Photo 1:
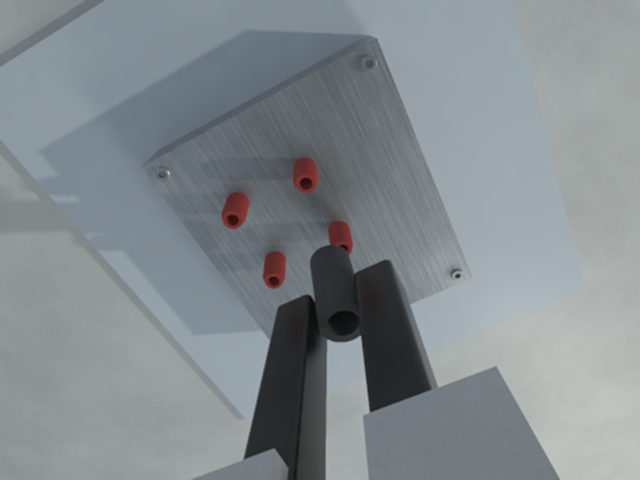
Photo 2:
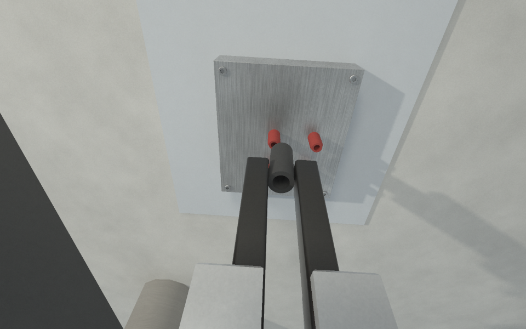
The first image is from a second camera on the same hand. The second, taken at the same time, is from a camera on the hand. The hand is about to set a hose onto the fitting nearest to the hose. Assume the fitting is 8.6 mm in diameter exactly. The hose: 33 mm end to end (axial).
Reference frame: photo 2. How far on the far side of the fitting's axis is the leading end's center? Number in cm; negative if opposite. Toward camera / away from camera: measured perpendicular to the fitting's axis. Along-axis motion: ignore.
0.2
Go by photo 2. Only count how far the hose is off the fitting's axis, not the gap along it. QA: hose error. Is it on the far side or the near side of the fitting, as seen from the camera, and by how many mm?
Far side, 2 mm
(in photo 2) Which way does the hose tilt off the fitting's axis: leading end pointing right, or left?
right
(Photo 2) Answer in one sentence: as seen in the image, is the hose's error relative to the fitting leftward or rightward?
Its error is rightward.
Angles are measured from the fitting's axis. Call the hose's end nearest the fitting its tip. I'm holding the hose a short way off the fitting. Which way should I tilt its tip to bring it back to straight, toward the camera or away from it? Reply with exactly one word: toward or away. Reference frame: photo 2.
toward
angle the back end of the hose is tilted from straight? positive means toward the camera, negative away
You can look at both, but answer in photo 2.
+2°
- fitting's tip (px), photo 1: [342, 249]
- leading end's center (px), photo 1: [329, 262]
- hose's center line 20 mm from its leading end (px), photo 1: [337, 296]
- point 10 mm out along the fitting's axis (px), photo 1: [345, 264]
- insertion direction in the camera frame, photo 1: [-0.05, -0.47, 0.88]
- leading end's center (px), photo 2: [281, 152]
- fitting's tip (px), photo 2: [274, 145]
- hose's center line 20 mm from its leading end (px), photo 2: [281, 169]
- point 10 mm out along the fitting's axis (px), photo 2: [274, 152]
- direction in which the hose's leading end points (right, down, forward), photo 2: [0.08, -0.52, 0.85]
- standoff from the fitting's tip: 0.7 cm
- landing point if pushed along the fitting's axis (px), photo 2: [281, 147]
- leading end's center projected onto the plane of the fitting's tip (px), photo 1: [328, 252]
